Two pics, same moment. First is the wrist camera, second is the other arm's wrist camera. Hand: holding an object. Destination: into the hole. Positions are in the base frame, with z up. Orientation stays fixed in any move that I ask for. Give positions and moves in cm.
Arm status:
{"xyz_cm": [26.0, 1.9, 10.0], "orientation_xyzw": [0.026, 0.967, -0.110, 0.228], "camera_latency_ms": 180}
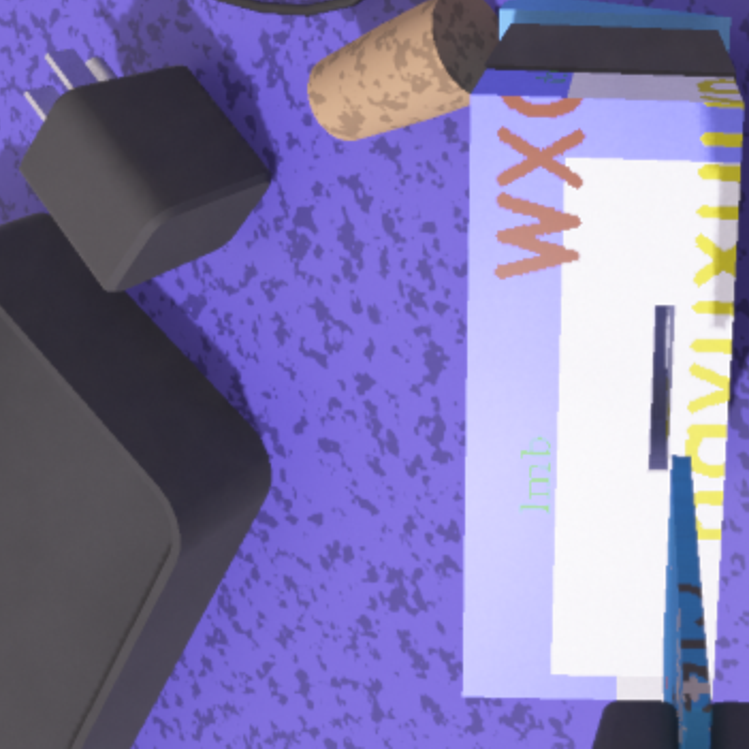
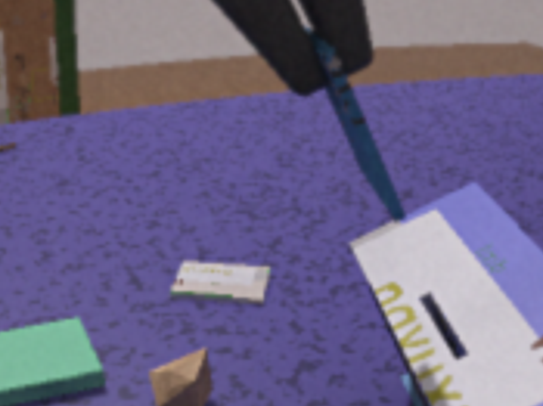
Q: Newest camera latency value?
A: 180 ms
